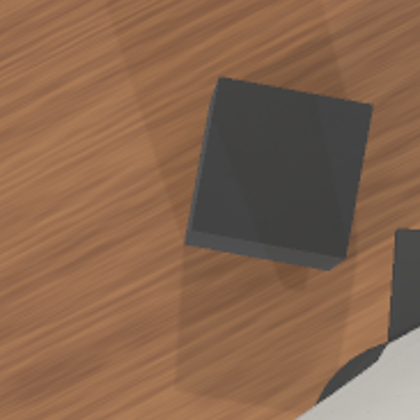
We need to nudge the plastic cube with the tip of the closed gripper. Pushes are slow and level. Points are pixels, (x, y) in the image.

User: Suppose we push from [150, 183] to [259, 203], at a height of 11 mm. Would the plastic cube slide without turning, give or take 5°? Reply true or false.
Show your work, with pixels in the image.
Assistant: In the image, it goes mostly right.
The center of mass is at [275, 176]. Projected to the push's height, it's at [271, 182].
The push's line passes below the center of mass.
Pushing right, below the center of mass, turns it counterclockwise.
Answer: false
